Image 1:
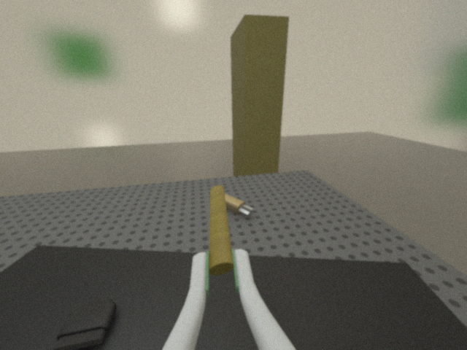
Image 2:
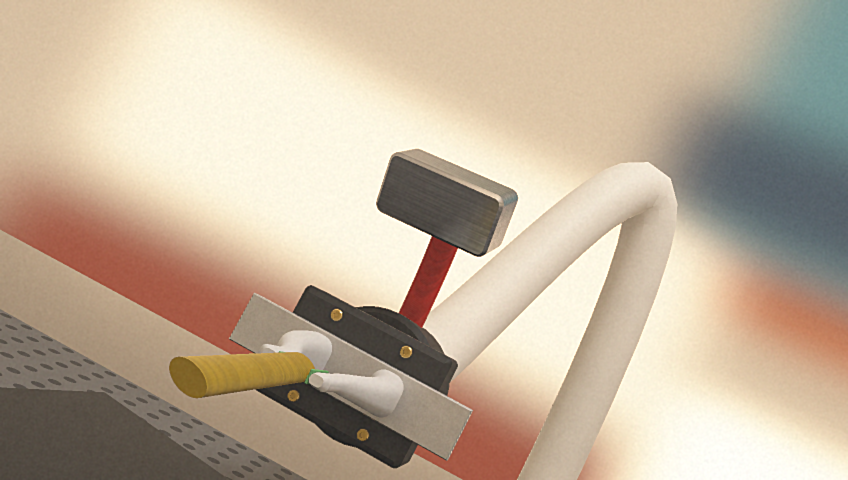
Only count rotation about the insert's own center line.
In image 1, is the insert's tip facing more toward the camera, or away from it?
Away
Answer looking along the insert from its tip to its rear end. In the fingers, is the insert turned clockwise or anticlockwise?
Clockwise
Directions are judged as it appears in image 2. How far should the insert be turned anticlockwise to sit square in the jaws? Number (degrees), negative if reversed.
18
